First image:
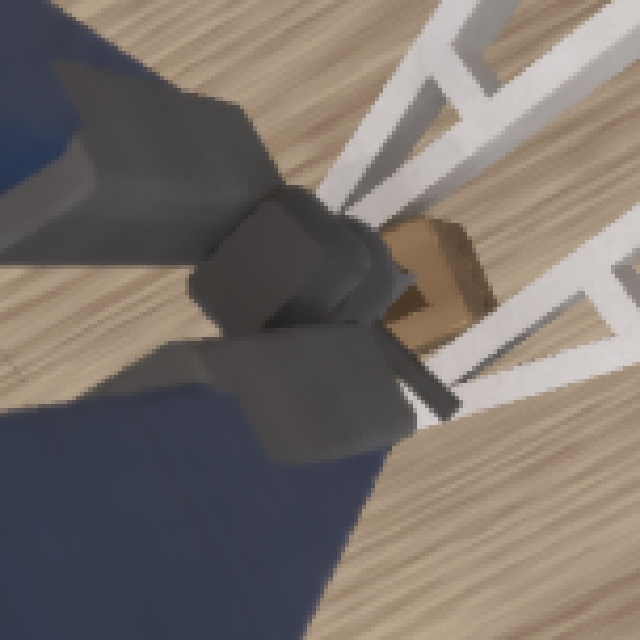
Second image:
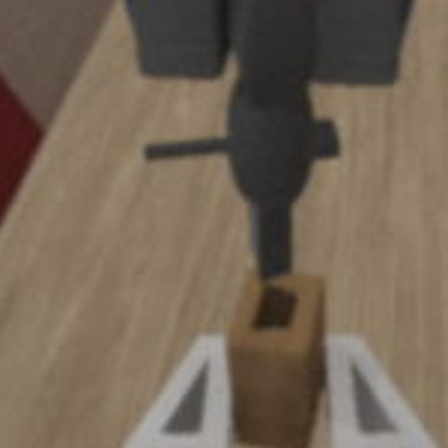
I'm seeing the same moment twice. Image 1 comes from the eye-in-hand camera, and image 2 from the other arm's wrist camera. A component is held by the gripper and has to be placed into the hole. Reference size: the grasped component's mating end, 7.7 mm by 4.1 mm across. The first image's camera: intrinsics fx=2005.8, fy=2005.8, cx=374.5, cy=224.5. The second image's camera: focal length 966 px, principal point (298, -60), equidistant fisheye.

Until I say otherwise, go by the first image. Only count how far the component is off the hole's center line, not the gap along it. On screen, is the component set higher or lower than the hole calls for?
higher
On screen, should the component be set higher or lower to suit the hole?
lower
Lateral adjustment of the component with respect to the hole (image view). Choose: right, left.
Left
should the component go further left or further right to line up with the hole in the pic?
further left
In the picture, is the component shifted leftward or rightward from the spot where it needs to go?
It's shifted rightward.
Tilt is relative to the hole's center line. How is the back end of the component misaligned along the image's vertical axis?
Tilted up
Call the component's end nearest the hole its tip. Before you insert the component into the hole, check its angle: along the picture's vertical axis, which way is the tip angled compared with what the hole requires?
Down
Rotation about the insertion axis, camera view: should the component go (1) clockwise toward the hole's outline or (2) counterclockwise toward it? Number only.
1
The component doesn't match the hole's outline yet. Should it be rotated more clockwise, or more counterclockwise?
It should be rotated more clockwise.
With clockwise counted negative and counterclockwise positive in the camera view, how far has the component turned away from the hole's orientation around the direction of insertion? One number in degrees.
+22°
